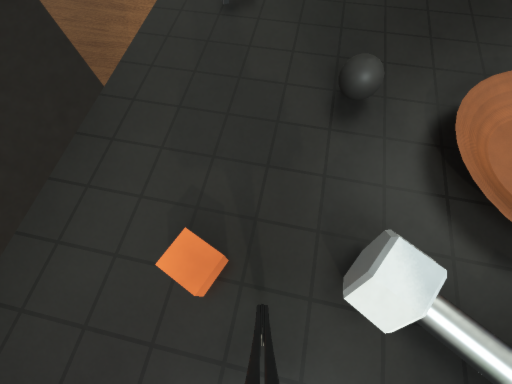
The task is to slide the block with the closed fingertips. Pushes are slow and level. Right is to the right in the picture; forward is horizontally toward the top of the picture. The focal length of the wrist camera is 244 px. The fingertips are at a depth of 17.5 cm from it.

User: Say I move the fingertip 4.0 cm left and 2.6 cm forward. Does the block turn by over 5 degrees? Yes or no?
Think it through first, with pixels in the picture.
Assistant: The push goes from [262, 309] to [209, 271].
In the picture, it goes mostly left.
The center of mass is at [194, 262].
The push's line passes through the center of mass.
Pushing left, through the center of mass, slides it with almost no turn.
Answer: No

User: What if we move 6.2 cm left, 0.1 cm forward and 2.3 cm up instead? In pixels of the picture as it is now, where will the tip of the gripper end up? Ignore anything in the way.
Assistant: [164, 308]
